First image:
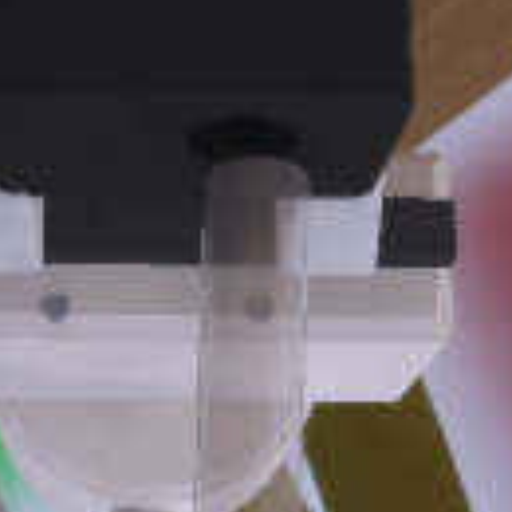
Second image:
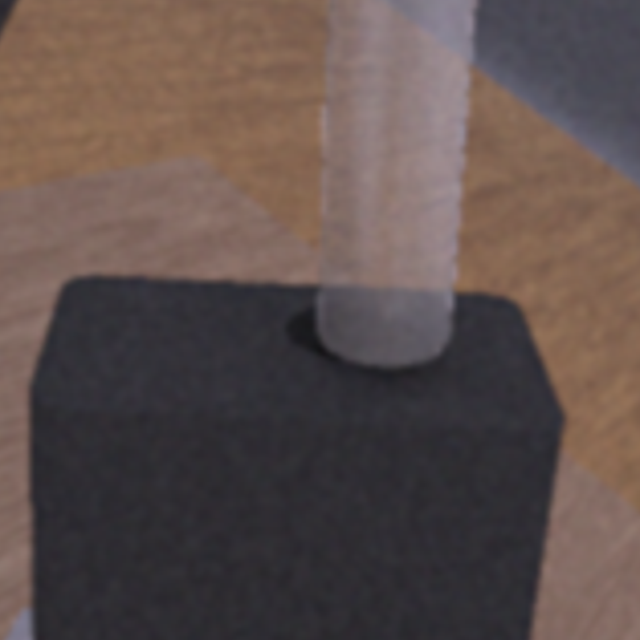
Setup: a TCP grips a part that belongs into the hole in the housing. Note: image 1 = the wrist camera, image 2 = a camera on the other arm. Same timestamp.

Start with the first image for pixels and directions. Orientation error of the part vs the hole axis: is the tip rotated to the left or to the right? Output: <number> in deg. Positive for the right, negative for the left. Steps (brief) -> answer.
Tip at (257, 175)
30 mm back along its center line: (247, 488)
If it were straight, that would be at (260, 488)
The difference has a component of 12.3 px to the left
At about 10.93 px/mm, that's 12.3 / 10.93 = 1.1 mm
Its tail end leans asin(1.1 / 30) = 2° that way, so its tip points to the right
Answer: 2
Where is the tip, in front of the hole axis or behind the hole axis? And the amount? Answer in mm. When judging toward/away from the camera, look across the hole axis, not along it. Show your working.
The first image: tip at (257, 175), hole at (241, 140)
The second image: tip at (382, 339), hole at (352, 332)
Let g be the gap along the axis, d the offset away from the first image's camera, and s the offset to the right in the first image
s ≈ 1.5 mm
In the first image it looks 3.2 mm out along the axis: 0.92 g + 0.39 d = 3.2
In the second image it looks -0.4 mm out along the axis: 0.91 g - 0.41 d + 0.08 s = -0.4
Solving: g = 1.5 mm, d = 4.6 mm
Answer: behind, 4.6 mm
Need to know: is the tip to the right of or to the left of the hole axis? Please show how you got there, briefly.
Tip at (257, 175), hole at (241, 140)
Gap along the axis ≈ 1.5 mm
Pushed straight in, it lands at (257, 159)
Its miss has a component of 15.6 px to the right
Scale that way ≈ 10.77 px/mm
Offset = 15.6 / 10.77 = 1.4 mm
Answer: right
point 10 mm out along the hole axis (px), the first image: (242, 246)
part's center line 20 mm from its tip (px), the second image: (396, 83)
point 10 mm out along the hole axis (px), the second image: (362, 213)
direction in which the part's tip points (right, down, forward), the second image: [0.01, 0.91, 0.41]
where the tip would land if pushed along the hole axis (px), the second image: (381, 358)
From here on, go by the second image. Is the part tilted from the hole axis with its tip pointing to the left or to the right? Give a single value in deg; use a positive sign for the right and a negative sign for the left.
2
